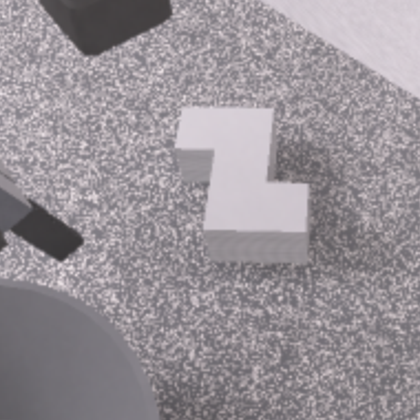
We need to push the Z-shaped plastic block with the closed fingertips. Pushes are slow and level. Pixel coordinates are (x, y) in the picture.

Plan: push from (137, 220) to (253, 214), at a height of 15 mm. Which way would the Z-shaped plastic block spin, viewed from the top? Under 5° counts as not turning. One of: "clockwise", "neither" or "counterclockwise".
counterclockwise
